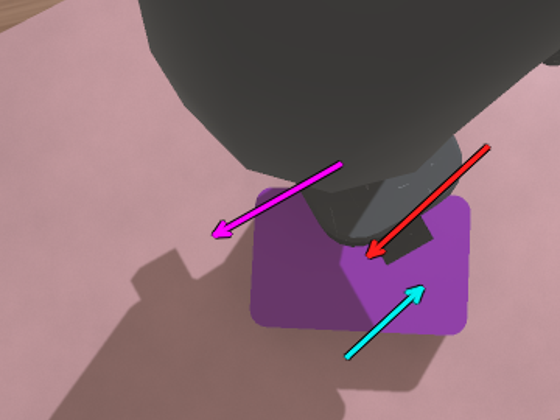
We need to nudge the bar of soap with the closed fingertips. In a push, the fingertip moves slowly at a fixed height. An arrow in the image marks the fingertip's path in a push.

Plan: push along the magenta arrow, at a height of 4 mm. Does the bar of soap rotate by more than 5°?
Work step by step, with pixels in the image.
The push goes from (340, 164) to (215, 234).
In the image, it goes mostly left.
The center of mass is at (360, 261).
The push's line passes above the center of mass.
Pushing left, above the center of mass, turns it counterclockwise.
Answer: Yes.
